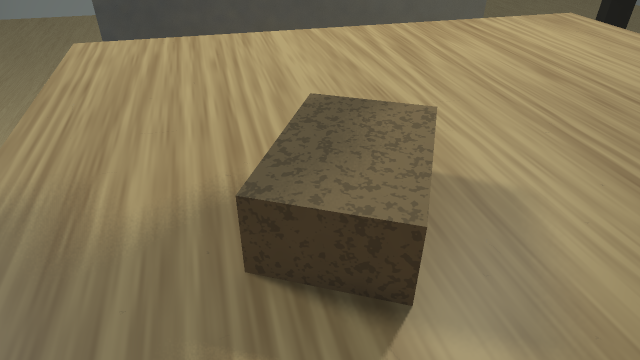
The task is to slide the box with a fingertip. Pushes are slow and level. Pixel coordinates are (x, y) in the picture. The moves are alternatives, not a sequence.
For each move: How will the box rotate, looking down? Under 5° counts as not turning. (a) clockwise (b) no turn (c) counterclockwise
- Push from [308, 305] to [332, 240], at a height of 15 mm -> b
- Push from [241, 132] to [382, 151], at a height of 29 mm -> a
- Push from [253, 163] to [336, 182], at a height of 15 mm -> b
